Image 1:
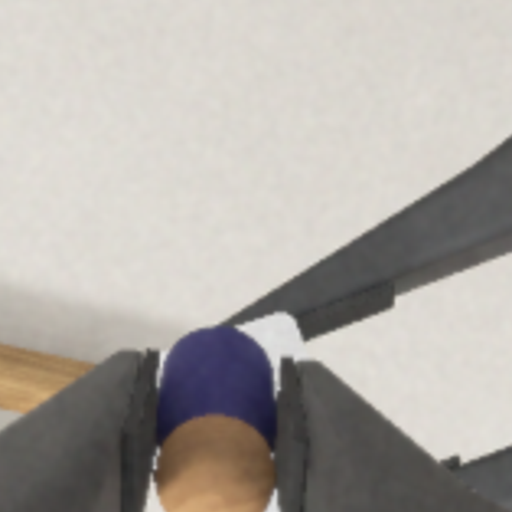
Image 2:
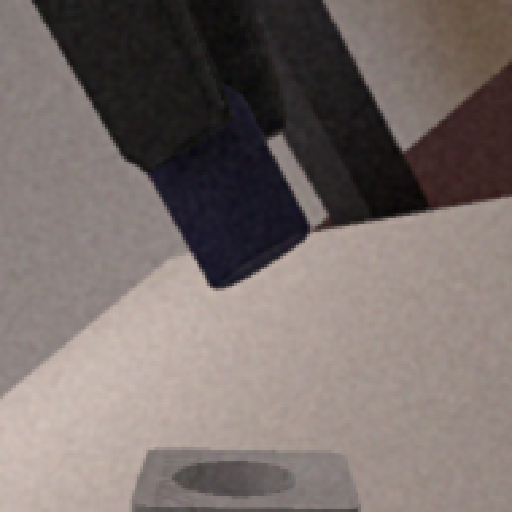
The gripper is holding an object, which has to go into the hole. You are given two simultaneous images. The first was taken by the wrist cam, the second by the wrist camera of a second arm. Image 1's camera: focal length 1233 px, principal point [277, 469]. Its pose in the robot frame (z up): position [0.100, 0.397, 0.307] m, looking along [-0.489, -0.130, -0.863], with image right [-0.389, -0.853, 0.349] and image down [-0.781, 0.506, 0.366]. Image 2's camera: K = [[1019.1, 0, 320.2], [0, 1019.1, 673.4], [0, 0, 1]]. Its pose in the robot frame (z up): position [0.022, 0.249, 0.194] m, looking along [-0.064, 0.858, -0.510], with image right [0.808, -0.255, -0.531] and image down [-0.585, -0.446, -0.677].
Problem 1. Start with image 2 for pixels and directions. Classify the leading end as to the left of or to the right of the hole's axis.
Right
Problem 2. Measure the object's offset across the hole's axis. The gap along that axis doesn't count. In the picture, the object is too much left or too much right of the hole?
Too much right
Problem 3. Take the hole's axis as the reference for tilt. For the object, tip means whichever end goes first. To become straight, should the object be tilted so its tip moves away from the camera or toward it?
It should be tilted so its tip moves away from the camera.
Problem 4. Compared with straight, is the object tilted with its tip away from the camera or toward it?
It's tilted with its tip toward the camera.
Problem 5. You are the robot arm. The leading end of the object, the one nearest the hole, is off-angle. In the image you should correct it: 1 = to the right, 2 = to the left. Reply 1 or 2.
2
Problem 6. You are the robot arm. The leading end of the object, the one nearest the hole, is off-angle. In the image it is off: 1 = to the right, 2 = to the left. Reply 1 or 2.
1
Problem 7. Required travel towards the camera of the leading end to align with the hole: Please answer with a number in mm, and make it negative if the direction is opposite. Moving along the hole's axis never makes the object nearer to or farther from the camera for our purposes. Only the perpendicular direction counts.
3
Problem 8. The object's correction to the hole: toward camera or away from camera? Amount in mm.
Toward camera, 3 mm.
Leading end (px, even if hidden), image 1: [217, 378]
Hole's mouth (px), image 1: [246, 431]
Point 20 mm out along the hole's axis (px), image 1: [251, 402]
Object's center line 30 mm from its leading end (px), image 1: [215, 482]
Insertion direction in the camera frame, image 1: [-0.06, 0.16, 0.99]
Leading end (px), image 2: [262, 261]
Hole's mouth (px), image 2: [236, 477]
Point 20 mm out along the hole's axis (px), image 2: [236, 313]
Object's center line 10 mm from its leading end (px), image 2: [219, 182]
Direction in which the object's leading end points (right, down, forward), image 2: [0.49, 0.84, 0.24]
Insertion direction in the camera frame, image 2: [-0.04, 0.89, 0.45]
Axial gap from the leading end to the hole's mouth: 26 mm
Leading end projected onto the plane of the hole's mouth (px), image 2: [260, 470]
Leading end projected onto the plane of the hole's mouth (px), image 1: [215, 419]
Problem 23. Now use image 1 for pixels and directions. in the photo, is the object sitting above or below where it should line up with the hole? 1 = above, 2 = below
1
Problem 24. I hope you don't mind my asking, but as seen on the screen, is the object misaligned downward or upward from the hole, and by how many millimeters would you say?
Upward, 2 mm
